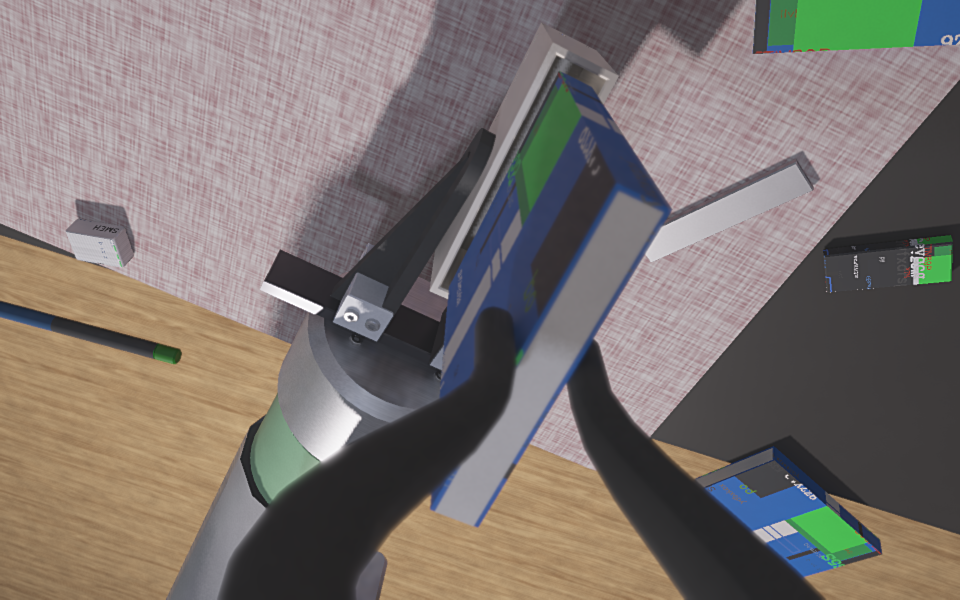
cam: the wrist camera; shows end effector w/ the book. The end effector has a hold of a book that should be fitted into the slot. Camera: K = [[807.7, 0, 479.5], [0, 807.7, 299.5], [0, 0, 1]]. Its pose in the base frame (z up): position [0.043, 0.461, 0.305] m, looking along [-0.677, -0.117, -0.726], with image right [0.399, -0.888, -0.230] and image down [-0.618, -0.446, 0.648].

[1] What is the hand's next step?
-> It's lined up and straight, so push it straight in.
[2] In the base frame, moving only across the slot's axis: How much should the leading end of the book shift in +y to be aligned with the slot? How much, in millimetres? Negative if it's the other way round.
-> 0
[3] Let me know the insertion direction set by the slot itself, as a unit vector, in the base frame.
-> [-0.35, 0.08, -0.93]
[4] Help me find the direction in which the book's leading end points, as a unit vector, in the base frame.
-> [-0.35, 0.08, -0.93]
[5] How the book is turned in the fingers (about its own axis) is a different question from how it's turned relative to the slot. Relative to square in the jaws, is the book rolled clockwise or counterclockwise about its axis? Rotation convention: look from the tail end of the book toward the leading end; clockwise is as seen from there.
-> clockwise
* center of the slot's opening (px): (518, 189)
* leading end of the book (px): (516, 192)
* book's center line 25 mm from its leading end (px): (520, 223)
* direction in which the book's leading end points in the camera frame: [0.00, -0.43, 0.90]
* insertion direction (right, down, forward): [0.00, -0.43, 0.90]
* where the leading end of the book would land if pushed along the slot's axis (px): (516, 190)
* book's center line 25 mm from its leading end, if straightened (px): (520, 223)
